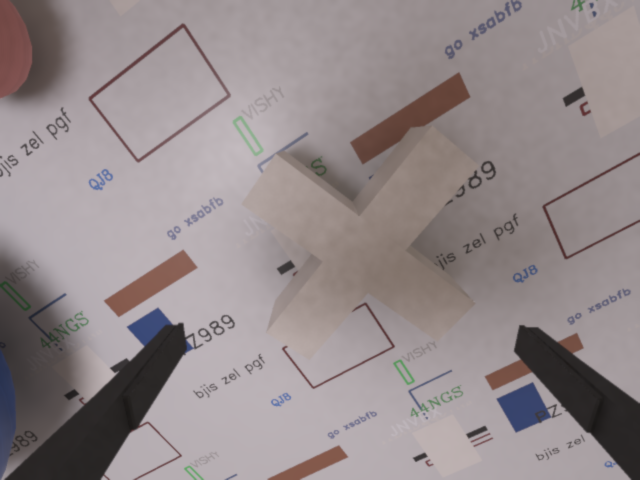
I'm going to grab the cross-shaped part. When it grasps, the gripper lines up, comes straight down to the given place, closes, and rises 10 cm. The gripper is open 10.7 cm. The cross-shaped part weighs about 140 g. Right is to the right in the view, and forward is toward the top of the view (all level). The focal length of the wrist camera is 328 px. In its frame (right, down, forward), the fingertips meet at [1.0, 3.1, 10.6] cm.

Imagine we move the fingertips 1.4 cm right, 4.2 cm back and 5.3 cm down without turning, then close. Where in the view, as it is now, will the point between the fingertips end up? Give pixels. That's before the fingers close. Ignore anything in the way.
[367, 346]

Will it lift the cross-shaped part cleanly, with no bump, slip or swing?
No
